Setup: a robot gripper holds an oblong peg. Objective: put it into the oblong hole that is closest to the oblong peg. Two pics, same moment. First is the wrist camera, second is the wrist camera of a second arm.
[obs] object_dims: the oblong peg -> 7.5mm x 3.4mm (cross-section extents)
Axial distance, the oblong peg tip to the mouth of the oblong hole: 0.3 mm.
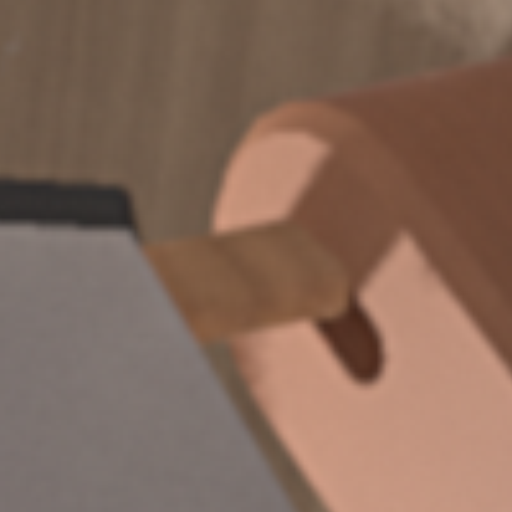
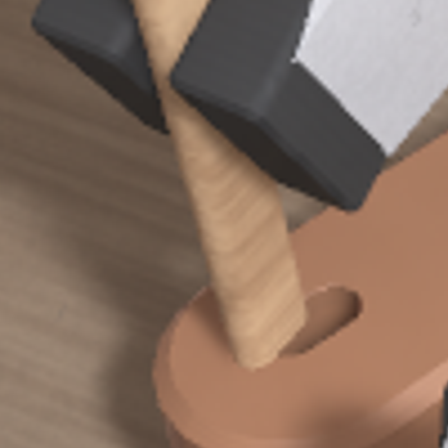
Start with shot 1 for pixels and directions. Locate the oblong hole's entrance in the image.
(339, 319)

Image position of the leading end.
(310, 266)

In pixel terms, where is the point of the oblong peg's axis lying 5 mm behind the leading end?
(238, 281)

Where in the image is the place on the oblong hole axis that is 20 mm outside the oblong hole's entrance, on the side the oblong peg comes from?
(40, 397)

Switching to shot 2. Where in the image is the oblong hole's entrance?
(312, 319)

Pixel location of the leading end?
(270, 334)

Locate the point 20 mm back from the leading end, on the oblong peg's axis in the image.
(221, 144)

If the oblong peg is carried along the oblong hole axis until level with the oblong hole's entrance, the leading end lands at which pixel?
(270, 336)

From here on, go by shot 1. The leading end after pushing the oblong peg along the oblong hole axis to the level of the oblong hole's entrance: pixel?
(314, 265)

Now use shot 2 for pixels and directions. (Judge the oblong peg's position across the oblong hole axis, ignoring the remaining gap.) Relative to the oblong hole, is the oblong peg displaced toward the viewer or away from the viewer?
Toward the viewer

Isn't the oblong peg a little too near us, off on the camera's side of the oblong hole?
Yes

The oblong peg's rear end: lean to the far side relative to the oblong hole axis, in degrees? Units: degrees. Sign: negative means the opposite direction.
0

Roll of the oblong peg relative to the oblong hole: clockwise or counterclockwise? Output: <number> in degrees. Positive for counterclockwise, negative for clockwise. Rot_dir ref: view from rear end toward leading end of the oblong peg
16

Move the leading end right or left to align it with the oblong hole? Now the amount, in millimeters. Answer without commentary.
3.4 mm right

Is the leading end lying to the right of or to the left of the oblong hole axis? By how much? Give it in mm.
3.4 mm left

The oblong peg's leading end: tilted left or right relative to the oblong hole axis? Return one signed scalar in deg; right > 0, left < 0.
2

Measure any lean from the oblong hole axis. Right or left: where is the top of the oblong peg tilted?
left

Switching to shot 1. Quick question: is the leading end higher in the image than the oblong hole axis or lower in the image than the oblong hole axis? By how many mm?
3.3 mm higher

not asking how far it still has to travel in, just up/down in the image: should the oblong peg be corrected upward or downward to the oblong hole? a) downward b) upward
a
